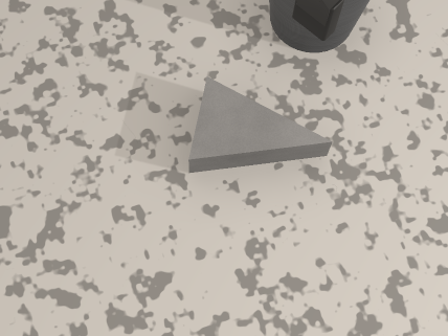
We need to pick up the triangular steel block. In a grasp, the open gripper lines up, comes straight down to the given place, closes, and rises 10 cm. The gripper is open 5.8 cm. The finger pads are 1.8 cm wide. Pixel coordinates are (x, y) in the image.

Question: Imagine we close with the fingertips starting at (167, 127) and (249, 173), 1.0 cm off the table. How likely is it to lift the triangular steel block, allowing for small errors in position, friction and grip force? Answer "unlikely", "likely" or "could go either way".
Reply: unlikely
